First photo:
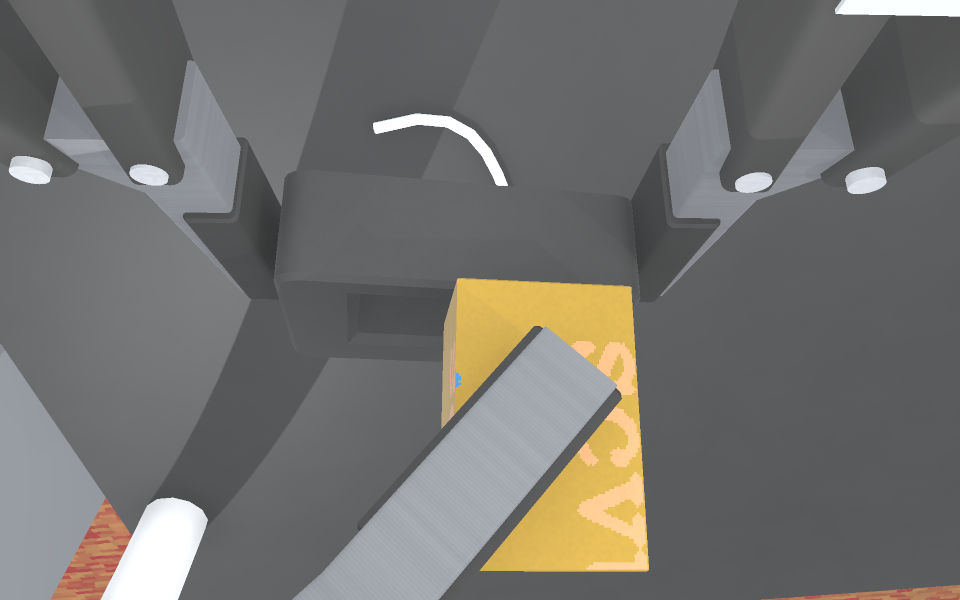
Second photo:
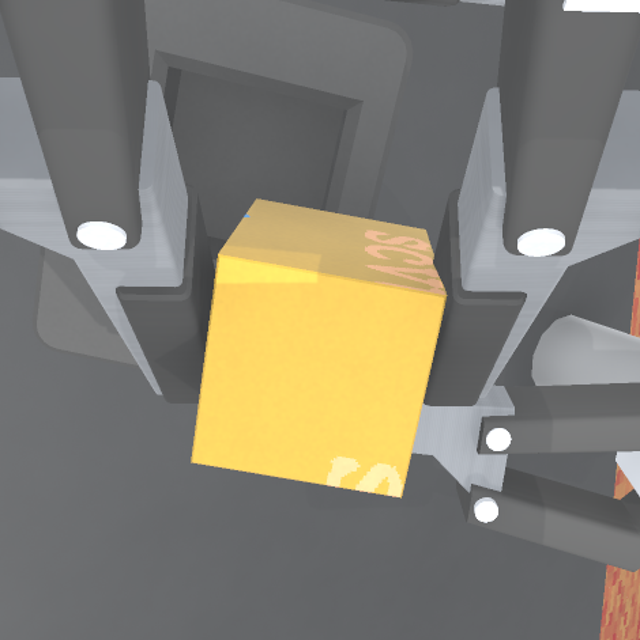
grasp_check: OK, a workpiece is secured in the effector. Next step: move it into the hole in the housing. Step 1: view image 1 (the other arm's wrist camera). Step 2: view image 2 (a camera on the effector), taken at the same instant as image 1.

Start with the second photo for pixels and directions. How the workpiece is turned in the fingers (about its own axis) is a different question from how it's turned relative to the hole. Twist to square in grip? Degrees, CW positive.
-9°

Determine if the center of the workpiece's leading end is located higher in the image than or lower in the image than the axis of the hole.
Lower

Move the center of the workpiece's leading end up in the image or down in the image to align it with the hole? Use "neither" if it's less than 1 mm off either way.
Up

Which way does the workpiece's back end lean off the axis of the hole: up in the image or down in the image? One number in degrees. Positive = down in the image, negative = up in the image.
-1

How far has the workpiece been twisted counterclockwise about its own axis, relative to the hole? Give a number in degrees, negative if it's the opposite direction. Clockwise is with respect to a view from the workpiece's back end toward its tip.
3

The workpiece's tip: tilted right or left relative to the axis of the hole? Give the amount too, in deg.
2° right

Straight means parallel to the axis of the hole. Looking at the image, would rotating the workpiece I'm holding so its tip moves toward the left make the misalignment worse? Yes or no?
No
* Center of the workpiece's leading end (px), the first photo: x=528, y=306
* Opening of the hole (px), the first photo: x=431, y=325
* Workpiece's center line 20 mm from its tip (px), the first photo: x=530, y=422
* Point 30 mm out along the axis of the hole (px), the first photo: x=427, y=485
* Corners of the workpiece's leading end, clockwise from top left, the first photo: x=457, y=277, x=631, y=285, x=583, y=328, x=443, y=323
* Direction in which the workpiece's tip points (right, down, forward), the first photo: [0.01, -0.95, 0.30]
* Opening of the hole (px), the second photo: x=240, y=180
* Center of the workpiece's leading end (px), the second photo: x=327, y=295
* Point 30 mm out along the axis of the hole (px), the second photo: x=220, y=216
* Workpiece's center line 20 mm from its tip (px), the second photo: x=321, y=331
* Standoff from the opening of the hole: 1.0 mm
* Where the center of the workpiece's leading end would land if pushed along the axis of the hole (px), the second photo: x=327, y=294
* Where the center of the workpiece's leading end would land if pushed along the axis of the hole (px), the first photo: x=528, y=300

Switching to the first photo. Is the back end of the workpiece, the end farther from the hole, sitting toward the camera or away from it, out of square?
Away from it

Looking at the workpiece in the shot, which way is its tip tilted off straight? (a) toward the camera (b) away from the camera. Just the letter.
a
